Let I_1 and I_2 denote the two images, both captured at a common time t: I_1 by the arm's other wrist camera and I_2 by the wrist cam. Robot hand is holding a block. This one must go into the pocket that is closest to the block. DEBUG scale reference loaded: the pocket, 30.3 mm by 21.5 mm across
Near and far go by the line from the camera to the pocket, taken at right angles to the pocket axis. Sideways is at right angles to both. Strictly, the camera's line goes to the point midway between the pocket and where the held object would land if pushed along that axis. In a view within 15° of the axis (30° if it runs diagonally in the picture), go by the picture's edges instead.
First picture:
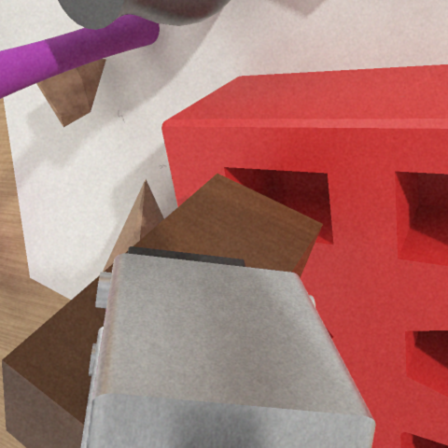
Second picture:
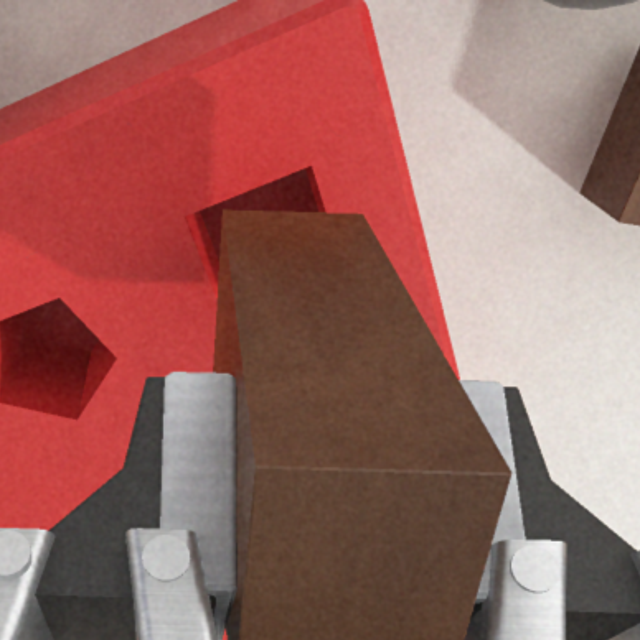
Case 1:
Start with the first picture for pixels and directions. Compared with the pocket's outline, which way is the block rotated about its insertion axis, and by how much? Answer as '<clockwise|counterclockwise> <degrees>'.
clockwise 23
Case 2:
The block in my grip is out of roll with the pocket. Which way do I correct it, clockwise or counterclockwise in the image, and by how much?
Counterclockwise, by 23°.
